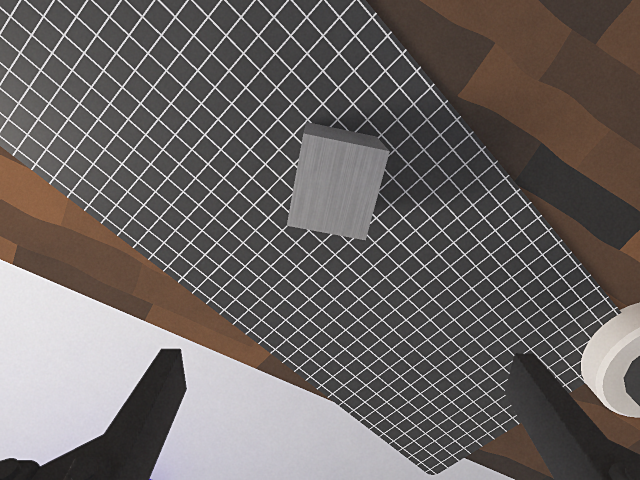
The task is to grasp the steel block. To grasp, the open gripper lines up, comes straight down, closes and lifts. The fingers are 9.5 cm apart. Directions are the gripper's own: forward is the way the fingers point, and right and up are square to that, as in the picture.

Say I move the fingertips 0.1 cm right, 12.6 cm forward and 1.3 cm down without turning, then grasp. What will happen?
The fingers miss it, and close on air.

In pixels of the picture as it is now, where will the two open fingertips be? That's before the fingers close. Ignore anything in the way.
(254, 240) and (412, 243)

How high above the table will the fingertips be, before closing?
1.7 cm
